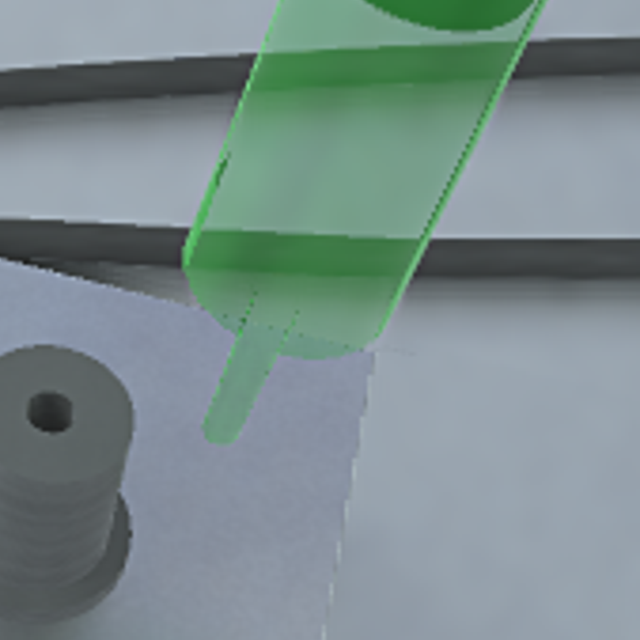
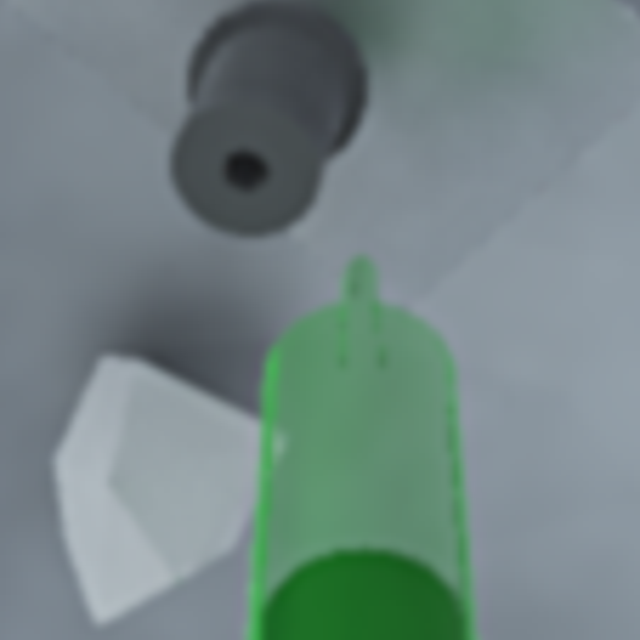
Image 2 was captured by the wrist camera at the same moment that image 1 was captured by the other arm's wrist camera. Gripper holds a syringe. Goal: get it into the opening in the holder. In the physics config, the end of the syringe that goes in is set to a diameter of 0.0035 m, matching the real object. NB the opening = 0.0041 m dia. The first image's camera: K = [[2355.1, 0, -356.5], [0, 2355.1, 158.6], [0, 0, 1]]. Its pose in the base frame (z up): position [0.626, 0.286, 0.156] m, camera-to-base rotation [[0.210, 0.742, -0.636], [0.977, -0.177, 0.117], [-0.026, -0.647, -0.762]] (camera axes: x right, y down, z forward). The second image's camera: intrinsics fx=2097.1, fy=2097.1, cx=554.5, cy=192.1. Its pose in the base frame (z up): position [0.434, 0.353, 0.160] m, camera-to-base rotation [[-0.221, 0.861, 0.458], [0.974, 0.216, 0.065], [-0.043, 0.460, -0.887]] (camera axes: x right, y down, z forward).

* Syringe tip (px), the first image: [219, 431]
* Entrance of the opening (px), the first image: [50, 412]
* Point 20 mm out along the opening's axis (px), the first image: [78, 263]
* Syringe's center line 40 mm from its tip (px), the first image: [375, 78]
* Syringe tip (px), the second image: [360, 269]
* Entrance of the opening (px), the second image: [245, 171]
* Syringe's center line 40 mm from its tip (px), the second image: [361, 535]
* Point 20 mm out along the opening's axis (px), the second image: [202, 282]
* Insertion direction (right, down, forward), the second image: [0.04, -0.46, 0.89]
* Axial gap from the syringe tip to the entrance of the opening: 2.1 mm
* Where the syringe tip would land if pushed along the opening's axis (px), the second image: [363, 258]
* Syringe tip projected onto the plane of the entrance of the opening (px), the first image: [215, 446]
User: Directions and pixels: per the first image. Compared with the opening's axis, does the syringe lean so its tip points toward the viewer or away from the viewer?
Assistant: Toward
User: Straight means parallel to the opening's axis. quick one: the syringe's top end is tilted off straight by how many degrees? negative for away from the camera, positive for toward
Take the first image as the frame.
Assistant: -5°
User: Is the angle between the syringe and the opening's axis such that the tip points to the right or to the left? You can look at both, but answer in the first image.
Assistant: Left
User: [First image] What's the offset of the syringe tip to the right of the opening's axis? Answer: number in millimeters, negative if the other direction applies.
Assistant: +13.4
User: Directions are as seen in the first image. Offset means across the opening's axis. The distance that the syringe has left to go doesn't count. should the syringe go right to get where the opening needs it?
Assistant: no
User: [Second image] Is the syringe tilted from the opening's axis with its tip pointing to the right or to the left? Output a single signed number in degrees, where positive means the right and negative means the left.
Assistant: -7
